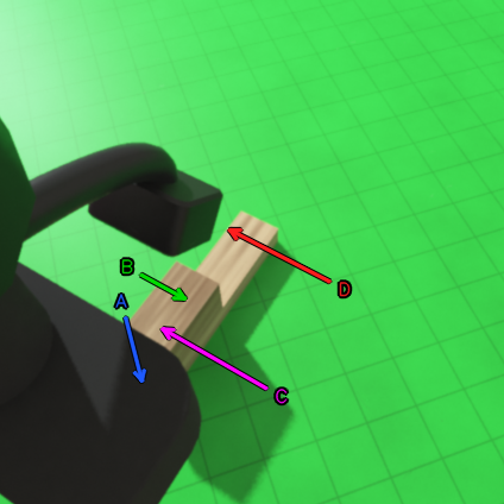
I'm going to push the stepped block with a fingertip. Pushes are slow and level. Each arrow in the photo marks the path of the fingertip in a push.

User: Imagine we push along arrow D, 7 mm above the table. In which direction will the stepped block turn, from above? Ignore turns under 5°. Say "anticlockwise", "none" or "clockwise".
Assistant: anticlockwise
